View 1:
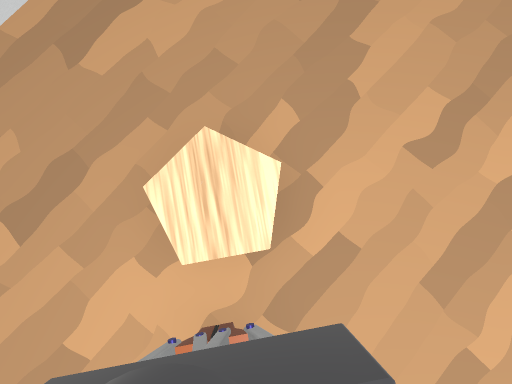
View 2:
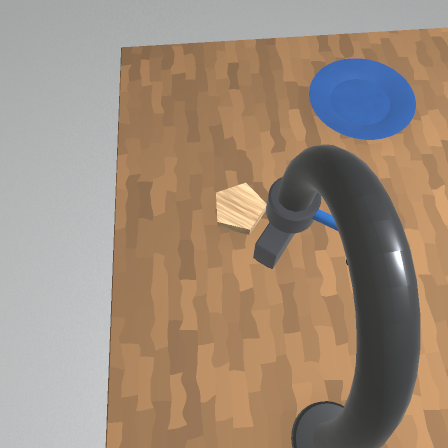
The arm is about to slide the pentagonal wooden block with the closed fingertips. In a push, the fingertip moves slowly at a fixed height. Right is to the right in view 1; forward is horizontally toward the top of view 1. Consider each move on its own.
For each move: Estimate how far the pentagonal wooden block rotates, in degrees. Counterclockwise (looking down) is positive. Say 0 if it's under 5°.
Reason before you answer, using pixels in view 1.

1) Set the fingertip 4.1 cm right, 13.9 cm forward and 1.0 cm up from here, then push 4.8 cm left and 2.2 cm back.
Center of mass: [218, 198]
Path: [286, 111] to [209, 146]
Looking along the push, its line passes 3.1 cm right of the center of mass.
Pushing on the right turns it counterclockwise.
Answer: 29

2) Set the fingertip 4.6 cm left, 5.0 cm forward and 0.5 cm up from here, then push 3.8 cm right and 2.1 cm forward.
Center of mass: [218, 198]
Path: [144, 255] to [208, 221]
Looking along the push, its line passes 1.0 cm right of the center of mass.
Pushing on the right turns it counterclockwise.
Answer: 18
